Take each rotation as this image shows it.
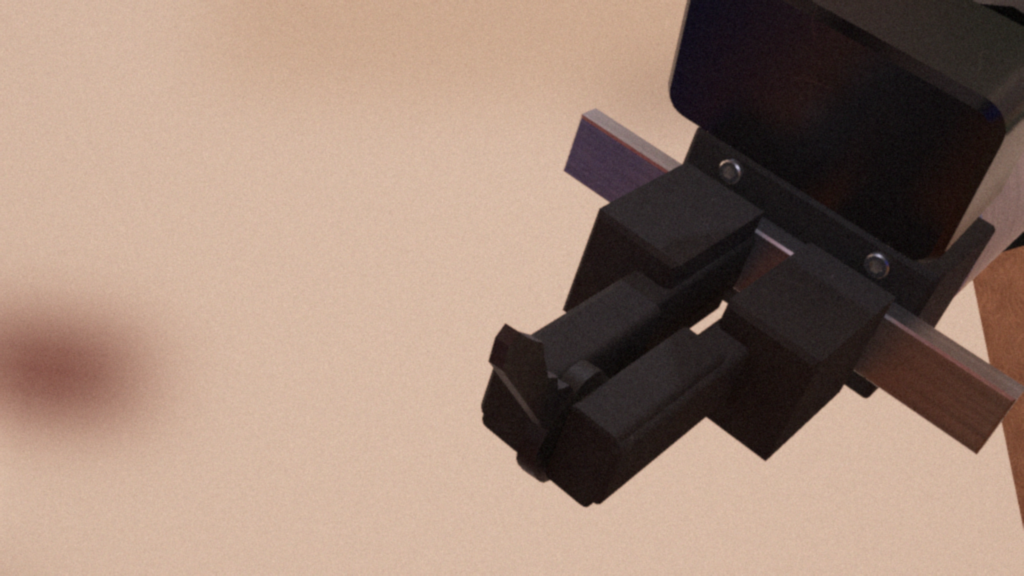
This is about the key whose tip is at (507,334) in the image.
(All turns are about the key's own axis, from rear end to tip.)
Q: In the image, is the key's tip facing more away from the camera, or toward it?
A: Toward
